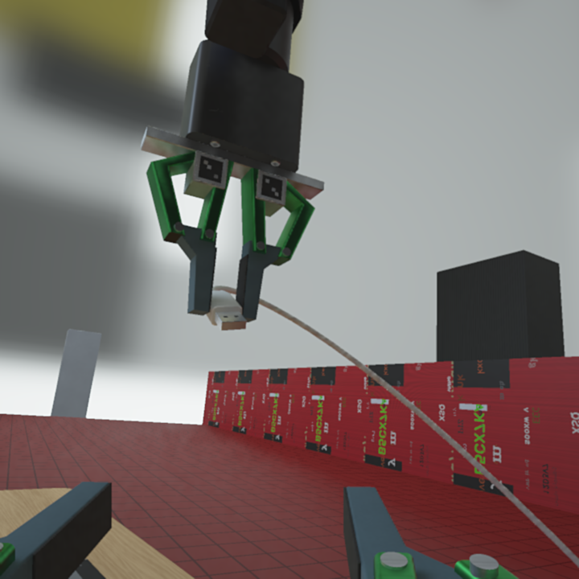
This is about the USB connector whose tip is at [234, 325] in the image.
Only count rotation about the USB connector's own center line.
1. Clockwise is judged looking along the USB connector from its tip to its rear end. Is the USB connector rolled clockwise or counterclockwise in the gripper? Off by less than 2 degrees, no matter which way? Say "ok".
Counterclockwise
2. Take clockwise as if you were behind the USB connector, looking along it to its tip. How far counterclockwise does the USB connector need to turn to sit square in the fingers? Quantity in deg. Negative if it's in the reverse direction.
11
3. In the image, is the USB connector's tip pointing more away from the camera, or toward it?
Toward
